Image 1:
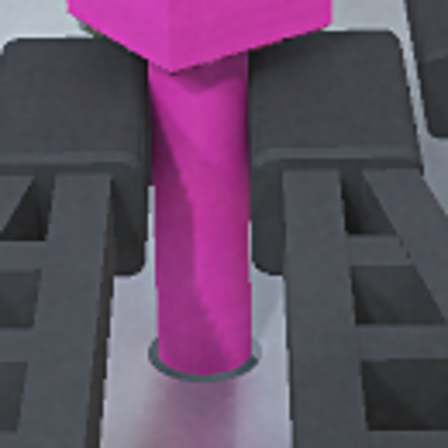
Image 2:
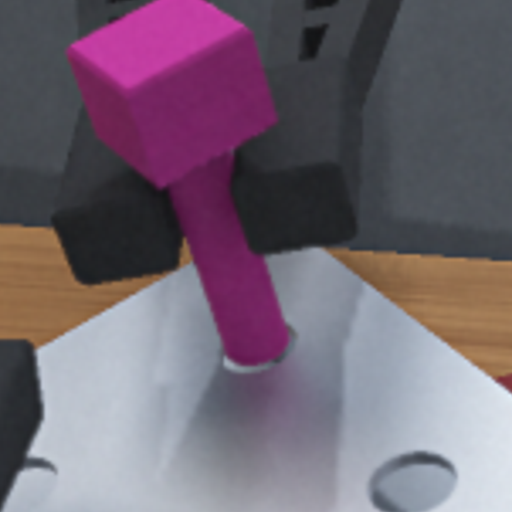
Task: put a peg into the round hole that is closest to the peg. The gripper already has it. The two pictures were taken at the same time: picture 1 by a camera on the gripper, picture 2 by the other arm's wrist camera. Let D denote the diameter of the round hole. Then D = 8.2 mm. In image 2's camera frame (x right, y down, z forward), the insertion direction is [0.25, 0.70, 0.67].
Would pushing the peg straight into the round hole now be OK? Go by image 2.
Yes. It's lined up and straight, so guide it straight in.
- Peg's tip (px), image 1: [204, 350]
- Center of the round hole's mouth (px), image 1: [204, 352]
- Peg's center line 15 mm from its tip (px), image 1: [200, 163]
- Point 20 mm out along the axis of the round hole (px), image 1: [199, 99]
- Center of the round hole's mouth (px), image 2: [257, 345]
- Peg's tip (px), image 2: [257, 344]
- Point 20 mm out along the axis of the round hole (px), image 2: [203, 182]
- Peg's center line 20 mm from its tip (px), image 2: [203, 181]
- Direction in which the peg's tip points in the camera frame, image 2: [0.25, 0.70, 0.67]
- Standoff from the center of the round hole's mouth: 0 mm
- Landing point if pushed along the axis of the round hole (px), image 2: [257, 345]
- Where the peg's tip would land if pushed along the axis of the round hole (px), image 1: [204, 352]
